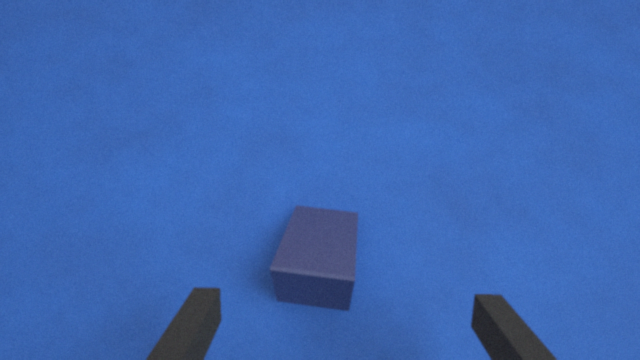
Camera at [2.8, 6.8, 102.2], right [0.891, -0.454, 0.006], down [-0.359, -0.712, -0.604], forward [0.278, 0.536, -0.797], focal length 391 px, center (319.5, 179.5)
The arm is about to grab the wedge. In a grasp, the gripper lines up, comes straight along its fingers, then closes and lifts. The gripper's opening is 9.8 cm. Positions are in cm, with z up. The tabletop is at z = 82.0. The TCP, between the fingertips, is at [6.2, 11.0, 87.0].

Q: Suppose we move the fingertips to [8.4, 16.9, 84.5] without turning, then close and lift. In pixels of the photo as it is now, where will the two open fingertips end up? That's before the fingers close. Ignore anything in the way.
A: [234, 205] and [416, 209]

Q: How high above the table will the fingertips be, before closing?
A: 2.5 cm

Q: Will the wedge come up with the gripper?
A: No

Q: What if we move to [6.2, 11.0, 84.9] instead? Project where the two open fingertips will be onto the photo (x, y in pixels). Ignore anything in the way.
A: [232, 319] and [457, 324]

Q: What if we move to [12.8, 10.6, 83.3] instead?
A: [362, 278] and [555, 283]

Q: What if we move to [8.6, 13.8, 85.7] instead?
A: [258, 238] and [465, 243]

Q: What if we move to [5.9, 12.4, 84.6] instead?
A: [217, 298] and [430, 303]

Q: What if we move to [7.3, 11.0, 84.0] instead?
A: [256, 315] and [469, 320]

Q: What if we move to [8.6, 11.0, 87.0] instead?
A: [278, 276] and [518, 282]

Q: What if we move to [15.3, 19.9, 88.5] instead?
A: [323, 77] and [502, 80]
